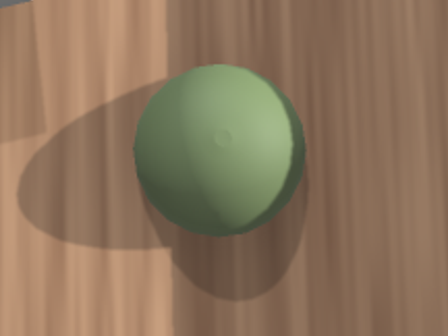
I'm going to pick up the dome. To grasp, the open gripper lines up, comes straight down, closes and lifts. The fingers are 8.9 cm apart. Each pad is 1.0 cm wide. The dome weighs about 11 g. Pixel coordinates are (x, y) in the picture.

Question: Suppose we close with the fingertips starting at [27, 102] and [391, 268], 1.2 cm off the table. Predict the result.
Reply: It slips out of the fingers as they lift.
